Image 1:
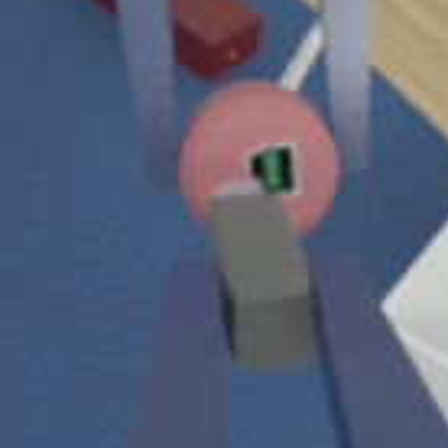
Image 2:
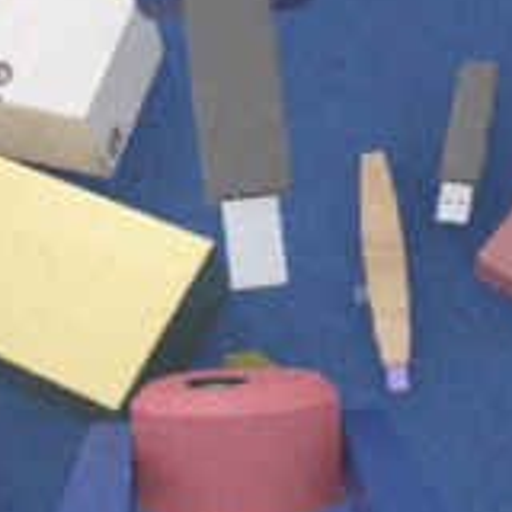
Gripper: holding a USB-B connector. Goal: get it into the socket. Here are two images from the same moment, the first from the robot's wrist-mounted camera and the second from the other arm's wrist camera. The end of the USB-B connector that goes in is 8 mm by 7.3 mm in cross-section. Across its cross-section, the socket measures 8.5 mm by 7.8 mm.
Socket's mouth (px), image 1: (272, 171)
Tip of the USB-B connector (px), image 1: (237, 202)
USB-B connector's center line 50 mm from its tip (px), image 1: (273, 326)
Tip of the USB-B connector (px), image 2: (259, 287)
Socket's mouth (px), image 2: (216, 382)
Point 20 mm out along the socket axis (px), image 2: (207, 234)
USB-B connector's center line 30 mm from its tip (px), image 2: (233, 64)
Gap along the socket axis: 12.4 mm
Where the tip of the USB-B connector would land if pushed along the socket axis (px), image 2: (264, 377)
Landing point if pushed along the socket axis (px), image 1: (235, 184)
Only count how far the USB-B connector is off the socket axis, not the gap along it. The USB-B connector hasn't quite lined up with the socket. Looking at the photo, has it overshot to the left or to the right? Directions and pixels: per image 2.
It has overshot to the right.
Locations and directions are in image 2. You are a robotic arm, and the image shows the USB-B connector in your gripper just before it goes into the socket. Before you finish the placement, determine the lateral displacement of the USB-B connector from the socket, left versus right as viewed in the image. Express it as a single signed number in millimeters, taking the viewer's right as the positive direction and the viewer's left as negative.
+6.5 mm
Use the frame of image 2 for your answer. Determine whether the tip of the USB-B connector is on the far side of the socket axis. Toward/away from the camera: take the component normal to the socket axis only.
Yes
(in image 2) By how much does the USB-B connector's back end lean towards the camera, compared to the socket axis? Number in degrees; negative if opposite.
-4
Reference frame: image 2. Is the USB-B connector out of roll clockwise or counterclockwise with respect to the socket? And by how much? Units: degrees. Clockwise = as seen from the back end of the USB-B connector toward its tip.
Clockwise, 3°
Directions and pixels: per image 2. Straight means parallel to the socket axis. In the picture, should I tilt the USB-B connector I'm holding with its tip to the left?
Yes
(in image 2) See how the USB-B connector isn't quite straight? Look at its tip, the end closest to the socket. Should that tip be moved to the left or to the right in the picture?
Left
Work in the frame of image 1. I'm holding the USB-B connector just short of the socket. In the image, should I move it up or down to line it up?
up
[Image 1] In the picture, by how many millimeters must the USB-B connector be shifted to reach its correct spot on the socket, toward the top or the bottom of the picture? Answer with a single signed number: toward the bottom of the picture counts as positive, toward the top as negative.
-2.5 mm
